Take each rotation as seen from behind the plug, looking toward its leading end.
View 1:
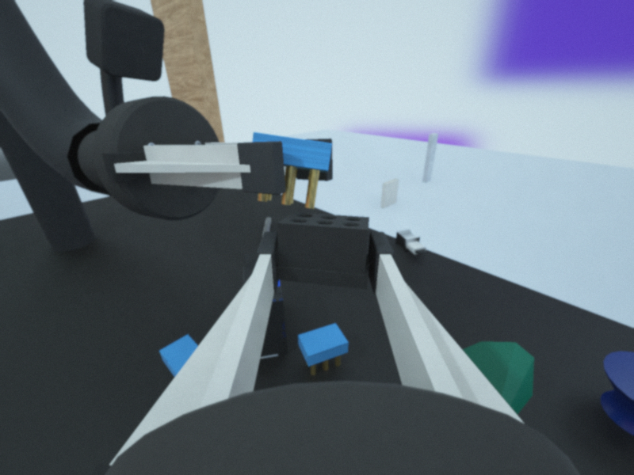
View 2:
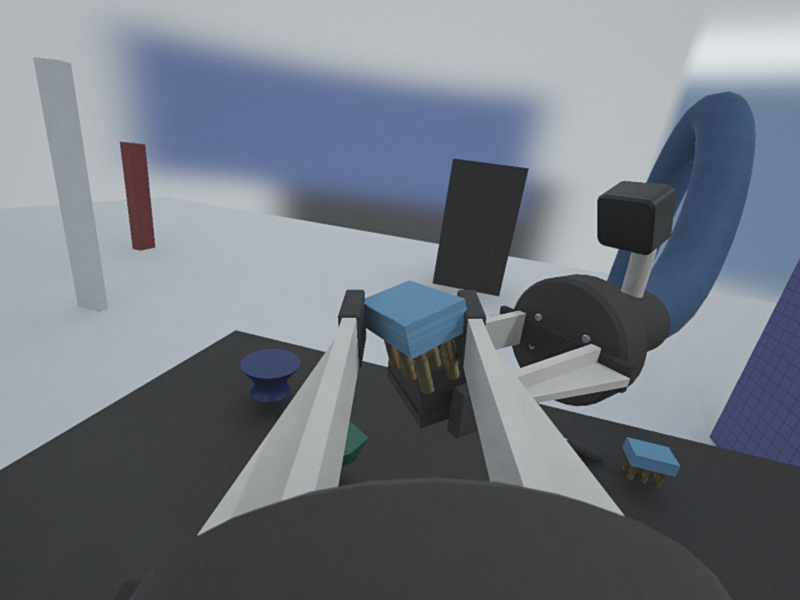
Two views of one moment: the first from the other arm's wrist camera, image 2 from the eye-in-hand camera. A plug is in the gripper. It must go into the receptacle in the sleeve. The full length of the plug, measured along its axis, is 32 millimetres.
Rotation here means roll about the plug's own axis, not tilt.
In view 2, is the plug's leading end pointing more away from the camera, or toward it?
away

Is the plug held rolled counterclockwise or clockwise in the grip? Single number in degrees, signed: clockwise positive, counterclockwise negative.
-30.8
